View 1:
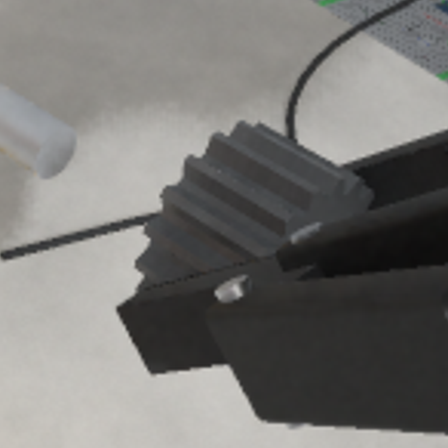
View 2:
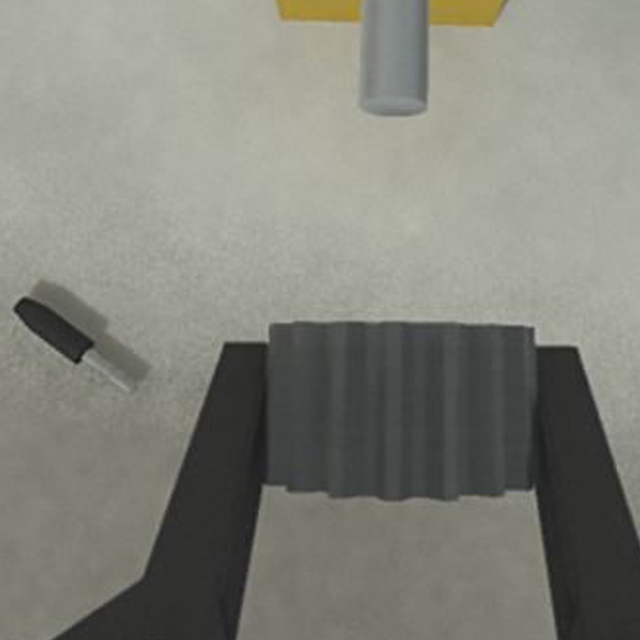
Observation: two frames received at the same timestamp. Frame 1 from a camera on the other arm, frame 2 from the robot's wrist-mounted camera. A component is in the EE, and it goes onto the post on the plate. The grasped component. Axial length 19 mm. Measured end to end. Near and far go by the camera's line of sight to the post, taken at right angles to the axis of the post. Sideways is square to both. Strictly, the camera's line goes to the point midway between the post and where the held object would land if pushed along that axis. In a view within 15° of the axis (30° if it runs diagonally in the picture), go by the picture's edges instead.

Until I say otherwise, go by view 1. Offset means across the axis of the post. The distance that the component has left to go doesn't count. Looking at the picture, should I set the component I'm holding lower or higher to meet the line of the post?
lower

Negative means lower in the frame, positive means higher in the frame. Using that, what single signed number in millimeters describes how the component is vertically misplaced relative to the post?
+4 mm

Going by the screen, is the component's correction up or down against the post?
The correction is down on the screen.
